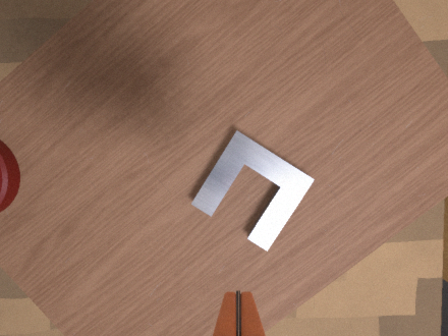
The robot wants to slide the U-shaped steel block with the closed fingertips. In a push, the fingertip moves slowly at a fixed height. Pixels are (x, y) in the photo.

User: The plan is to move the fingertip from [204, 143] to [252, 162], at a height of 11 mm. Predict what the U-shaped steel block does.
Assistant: It slides, and turns clockwise by about 15° (seen from above).
